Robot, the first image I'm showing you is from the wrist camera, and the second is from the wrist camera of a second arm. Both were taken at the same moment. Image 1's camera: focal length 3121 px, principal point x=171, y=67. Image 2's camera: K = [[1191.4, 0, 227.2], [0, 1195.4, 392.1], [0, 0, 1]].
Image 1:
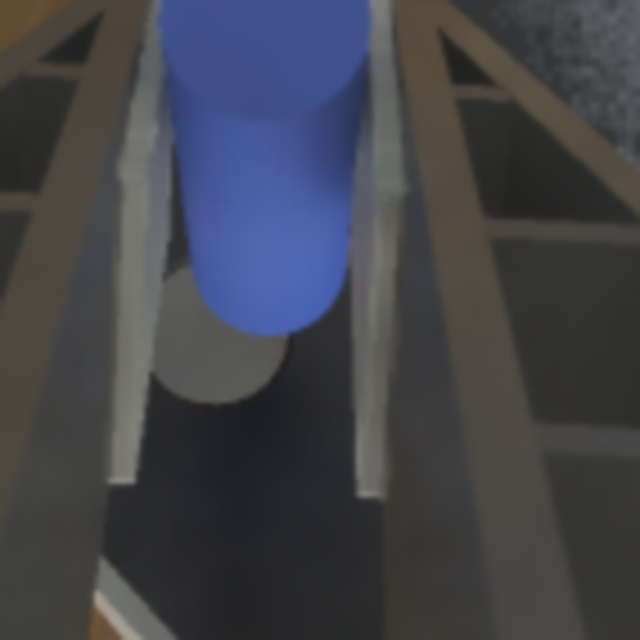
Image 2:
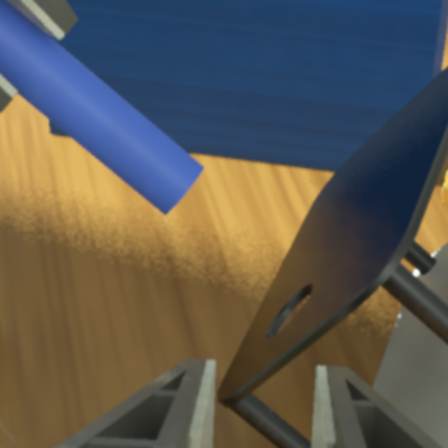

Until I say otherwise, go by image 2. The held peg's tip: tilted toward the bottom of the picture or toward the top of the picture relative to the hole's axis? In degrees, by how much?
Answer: Up, 1 degree
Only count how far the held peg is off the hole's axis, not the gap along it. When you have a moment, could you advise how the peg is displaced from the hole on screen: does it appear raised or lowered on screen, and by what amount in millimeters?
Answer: Raised, 4.1 mm
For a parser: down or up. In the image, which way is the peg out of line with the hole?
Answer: up
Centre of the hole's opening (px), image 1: x=213, y=329
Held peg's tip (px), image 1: x=269, y=259
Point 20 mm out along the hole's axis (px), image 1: x=213, y=283
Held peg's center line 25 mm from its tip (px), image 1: x=267, y=183
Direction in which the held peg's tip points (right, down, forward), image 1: [0.03, 0.26, 0.97]
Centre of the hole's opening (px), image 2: x=289, y=310
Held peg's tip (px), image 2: x=184, y=191
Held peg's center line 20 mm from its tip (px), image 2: x=98, y=119
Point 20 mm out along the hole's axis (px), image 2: x=209, y=241
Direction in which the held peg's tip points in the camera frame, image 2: [0.76, 0.61, 0.22]
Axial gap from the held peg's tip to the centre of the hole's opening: 29.4 mm
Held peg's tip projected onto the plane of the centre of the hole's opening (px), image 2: x=303, y=293
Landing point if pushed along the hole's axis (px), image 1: x=264, y=330
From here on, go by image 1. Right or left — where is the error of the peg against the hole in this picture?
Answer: Right
